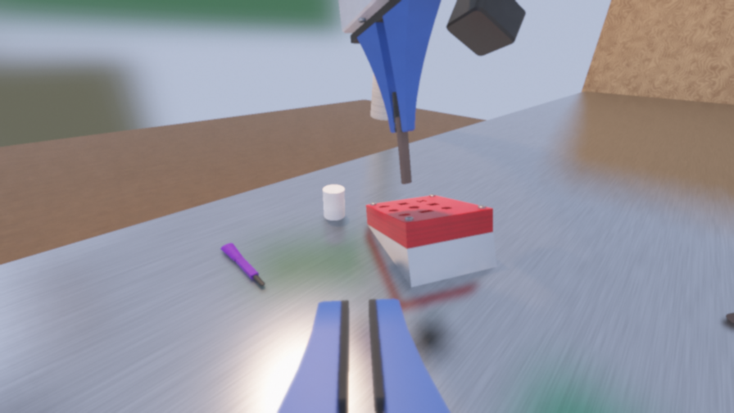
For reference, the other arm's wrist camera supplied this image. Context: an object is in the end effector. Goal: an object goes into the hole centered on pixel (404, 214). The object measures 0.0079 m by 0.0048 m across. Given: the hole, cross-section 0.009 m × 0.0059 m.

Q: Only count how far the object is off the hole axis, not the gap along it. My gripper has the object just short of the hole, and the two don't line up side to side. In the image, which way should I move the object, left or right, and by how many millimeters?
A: Left, 2.7 mm

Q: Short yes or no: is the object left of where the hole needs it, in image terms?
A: No
